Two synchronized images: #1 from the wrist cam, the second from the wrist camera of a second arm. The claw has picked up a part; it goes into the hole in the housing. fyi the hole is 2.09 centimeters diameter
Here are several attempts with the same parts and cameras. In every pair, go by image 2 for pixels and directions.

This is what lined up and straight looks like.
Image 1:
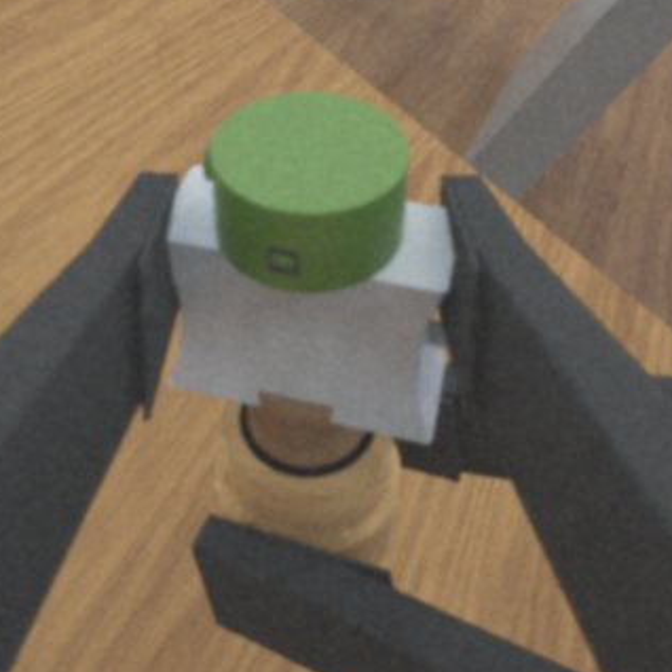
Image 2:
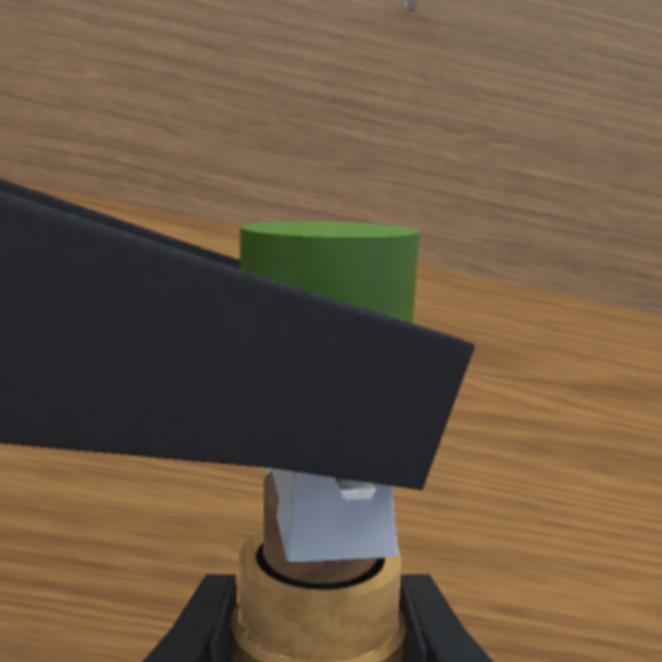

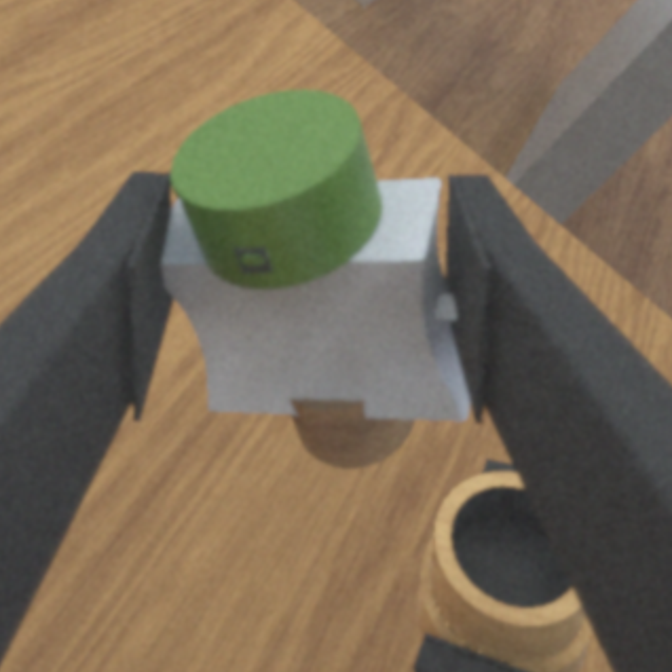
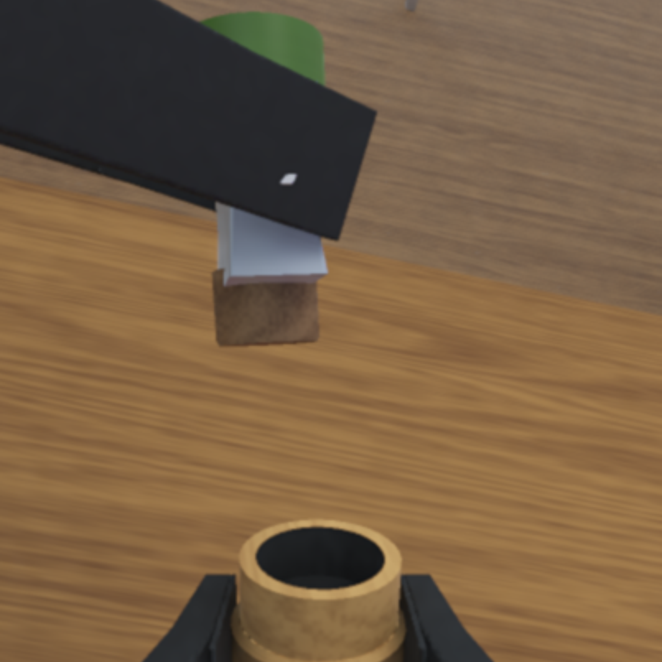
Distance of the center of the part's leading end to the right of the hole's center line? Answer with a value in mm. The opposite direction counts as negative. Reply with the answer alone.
-9.3

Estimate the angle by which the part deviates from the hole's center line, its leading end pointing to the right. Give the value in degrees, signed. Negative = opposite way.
4

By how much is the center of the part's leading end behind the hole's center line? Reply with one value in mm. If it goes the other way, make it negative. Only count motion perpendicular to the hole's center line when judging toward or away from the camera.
24.7

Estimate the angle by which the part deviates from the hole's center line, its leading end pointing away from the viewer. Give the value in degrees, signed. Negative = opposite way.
-15

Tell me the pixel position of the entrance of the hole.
(320, 555)

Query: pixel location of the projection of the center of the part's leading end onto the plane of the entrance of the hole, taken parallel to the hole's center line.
(268, 492)

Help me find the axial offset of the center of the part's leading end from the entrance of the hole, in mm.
28.8 mm

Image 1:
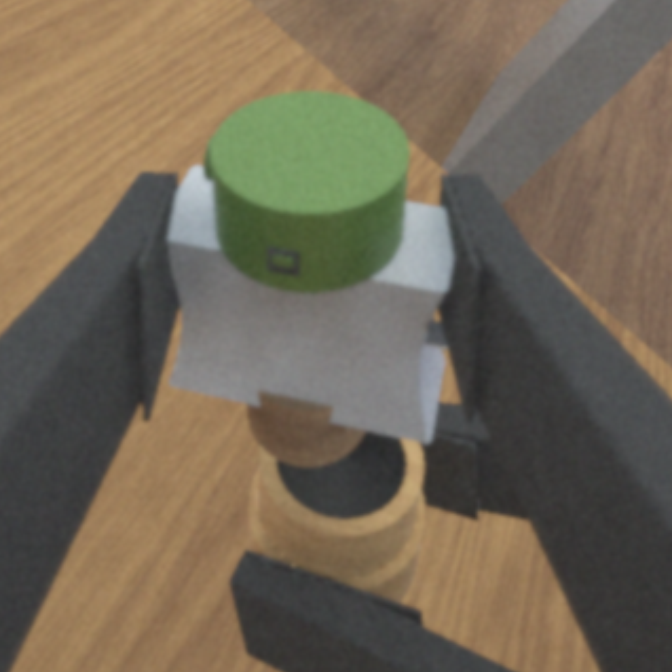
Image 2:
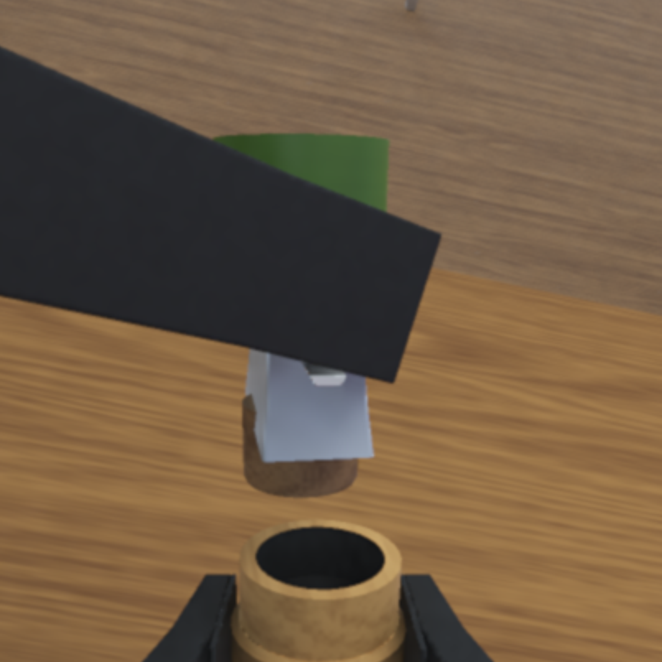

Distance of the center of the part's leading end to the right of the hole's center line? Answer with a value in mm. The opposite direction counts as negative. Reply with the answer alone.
-3.5

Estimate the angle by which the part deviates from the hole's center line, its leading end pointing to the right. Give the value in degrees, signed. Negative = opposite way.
1

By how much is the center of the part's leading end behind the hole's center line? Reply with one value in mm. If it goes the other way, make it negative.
4.8

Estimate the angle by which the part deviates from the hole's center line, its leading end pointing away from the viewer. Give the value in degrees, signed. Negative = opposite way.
-2

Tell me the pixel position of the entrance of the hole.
(320, 555)

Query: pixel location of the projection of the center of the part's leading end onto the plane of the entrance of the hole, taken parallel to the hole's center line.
(299, 541)

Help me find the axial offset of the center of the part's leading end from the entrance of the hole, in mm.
11.6 mm

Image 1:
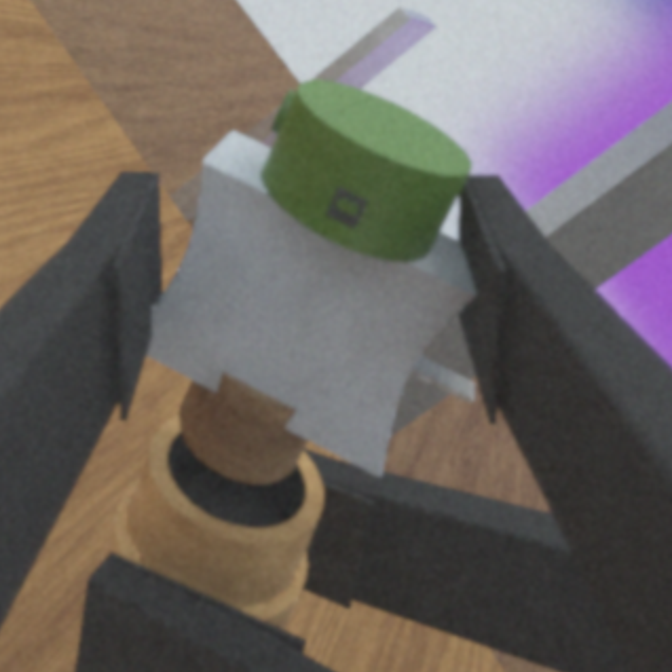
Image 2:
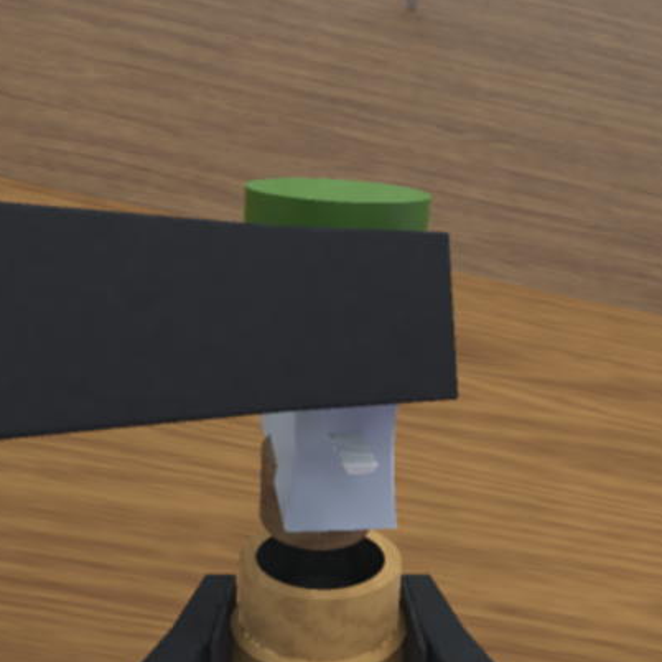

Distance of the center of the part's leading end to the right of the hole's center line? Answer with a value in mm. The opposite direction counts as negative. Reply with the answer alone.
-0.8

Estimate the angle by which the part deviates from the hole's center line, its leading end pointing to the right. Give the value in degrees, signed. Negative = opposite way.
-2

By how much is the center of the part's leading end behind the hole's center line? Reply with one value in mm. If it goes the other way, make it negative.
1.6

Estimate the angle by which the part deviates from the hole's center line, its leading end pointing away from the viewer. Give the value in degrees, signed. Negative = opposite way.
4

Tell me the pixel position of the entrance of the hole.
(320, 555)

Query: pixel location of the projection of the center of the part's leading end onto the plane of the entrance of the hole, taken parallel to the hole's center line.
(315, 550)

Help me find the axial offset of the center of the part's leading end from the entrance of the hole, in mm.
5.6 mm

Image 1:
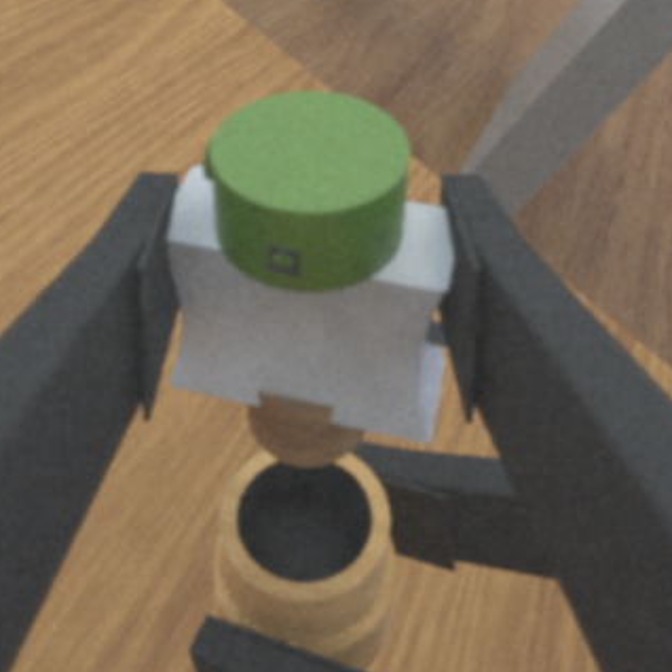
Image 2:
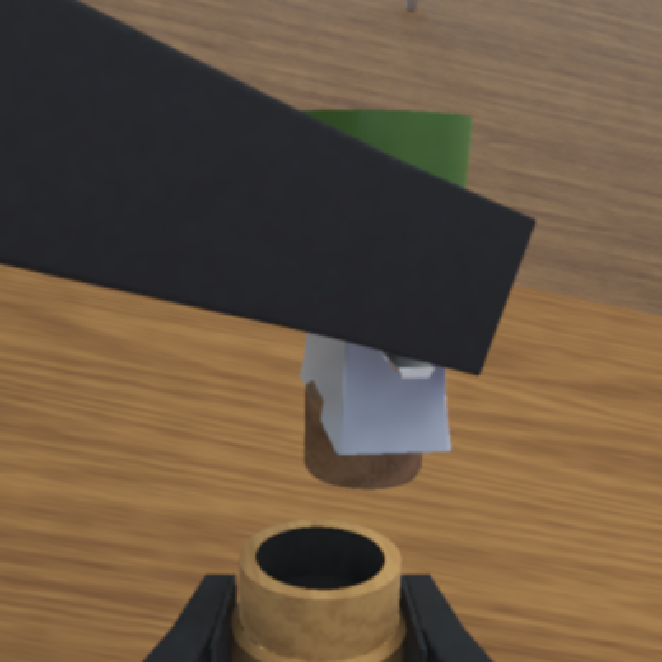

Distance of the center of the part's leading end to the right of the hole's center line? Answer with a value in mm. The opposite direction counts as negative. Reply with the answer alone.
6.1

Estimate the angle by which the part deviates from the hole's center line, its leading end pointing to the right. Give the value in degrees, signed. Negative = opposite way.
0

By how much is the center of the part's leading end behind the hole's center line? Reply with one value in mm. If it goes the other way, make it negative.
2.4

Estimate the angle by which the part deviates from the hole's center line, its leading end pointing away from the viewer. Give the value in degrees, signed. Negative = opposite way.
0

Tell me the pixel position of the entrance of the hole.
(320, 555)

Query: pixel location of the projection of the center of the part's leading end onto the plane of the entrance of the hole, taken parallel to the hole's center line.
(358, 550)

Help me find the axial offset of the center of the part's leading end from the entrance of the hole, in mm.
14.7 mm

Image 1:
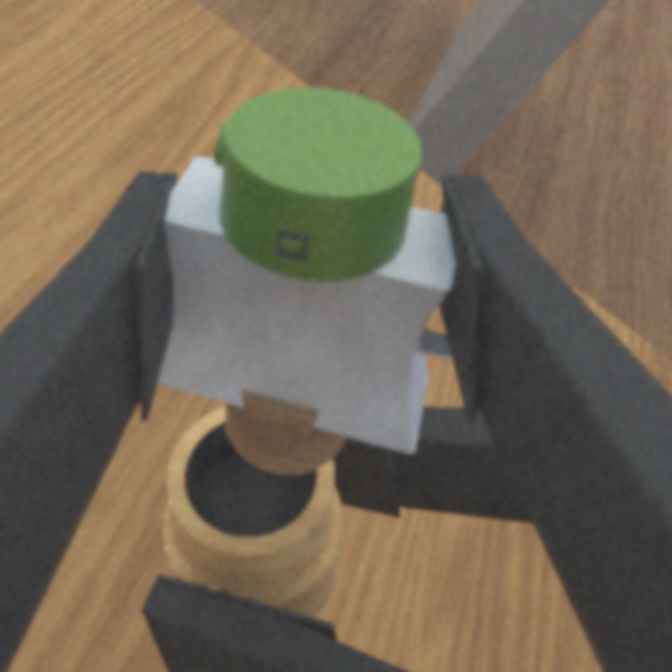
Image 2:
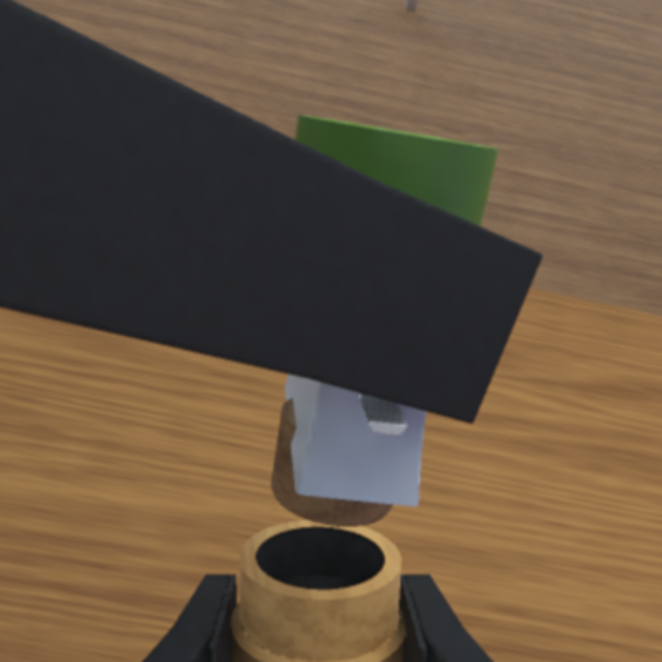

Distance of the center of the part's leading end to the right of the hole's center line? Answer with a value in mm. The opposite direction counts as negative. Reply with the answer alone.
1.4

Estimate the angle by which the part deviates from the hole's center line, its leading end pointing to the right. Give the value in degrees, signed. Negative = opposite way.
-8

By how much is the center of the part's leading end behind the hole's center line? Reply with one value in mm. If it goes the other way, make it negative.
-5.4

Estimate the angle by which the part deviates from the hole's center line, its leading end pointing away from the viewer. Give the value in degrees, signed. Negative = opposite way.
3

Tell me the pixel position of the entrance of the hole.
(320, 555)

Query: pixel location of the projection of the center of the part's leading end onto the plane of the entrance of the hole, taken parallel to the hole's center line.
(328, 572)

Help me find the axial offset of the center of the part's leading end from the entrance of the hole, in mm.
12.9 mm
